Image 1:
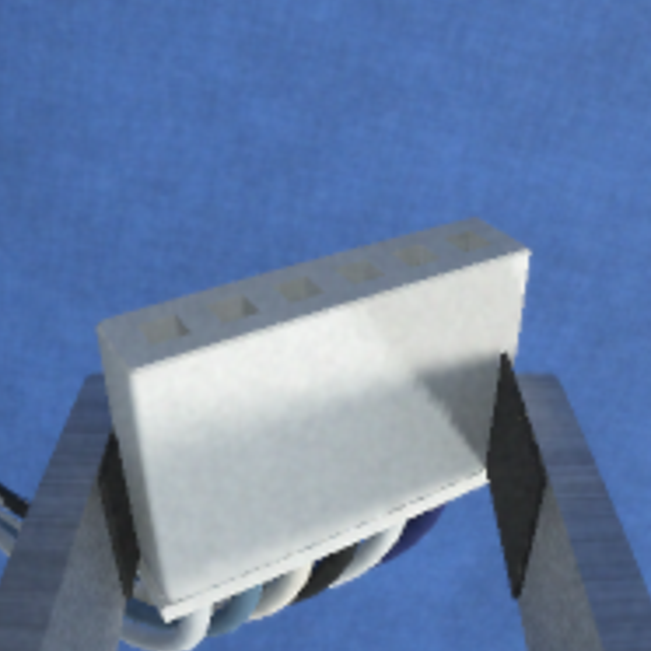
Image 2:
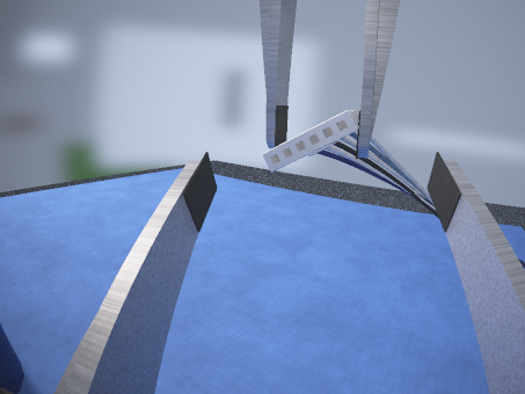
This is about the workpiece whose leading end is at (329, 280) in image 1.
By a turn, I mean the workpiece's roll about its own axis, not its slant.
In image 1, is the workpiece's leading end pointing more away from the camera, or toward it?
Toward
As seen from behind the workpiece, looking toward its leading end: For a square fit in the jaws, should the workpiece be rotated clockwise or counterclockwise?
Counterclockwise
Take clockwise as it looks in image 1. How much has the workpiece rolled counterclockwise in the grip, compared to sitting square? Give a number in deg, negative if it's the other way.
31
